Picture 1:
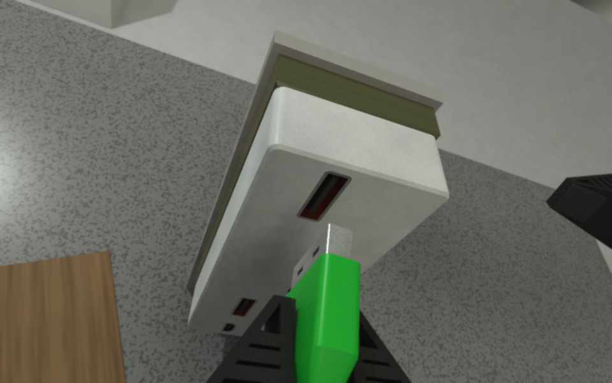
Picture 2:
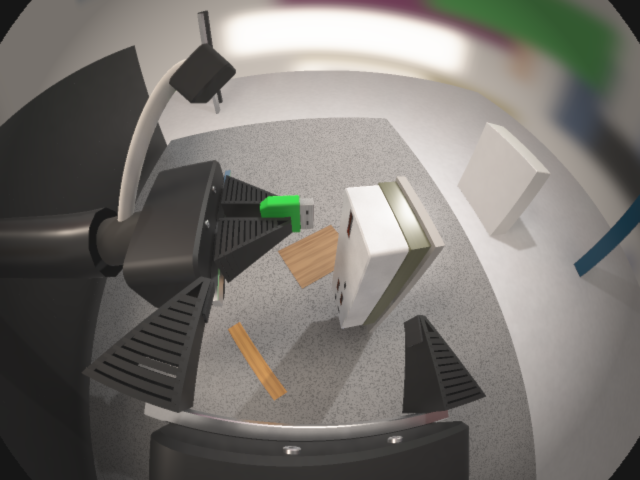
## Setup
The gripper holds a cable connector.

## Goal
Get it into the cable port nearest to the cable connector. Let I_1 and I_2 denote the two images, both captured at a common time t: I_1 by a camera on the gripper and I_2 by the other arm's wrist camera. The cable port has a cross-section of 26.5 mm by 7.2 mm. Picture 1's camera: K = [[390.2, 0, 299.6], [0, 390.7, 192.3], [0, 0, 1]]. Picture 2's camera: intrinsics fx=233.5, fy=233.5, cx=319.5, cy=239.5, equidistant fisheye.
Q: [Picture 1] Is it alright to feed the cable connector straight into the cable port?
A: Not yet. Swing the cable connector's tail end 5° right and 3° away from the camera, pivoting on its leading end. Move the cable connector 12.7 mm away from the camera. Then push it straight in.
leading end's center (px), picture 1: (321, 250)
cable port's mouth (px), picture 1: (322, 198)
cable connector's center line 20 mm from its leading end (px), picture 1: (314, 320)
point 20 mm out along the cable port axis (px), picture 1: (322, 249)
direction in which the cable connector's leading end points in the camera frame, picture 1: [0.12, -0.75, 0.64]
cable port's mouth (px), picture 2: (349, 225)
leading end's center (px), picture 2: (313, 214)
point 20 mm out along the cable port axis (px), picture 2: (324, 228)
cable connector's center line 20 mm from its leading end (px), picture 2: (286, 215)
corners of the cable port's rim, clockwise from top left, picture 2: (350, 210), (353, 217), (349, 238), (346, 231)
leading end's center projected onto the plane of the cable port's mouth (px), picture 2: (349, 209)
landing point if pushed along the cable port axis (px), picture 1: (321, 174)
